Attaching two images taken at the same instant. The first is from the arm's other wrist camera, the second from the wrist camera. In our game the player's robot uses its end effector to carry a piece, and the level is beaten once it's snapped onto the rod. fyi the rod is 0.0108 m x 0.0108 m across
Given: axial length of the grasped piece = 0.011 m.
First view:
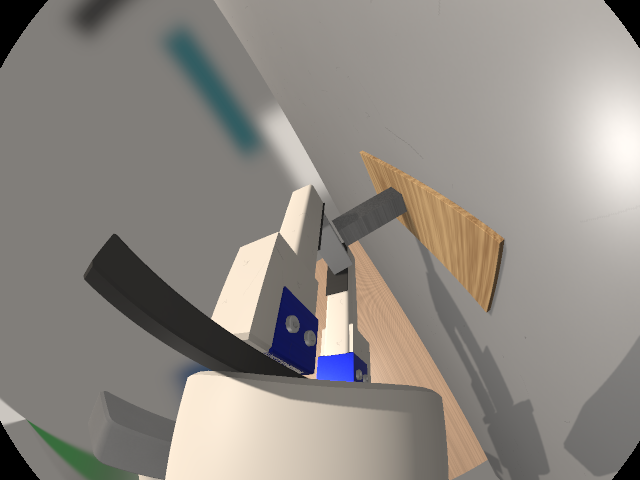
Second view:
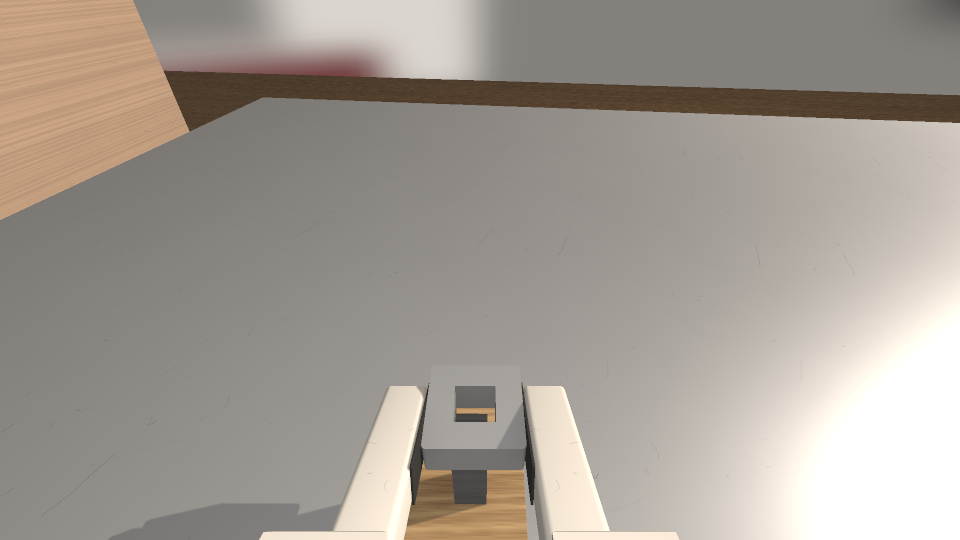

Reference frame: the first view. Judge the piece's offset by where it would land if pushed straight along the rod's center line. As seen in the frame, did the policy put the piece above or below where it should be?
Above
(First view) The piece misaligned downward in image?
No
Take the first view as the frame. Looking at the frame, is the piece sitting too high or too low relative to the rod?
Too high
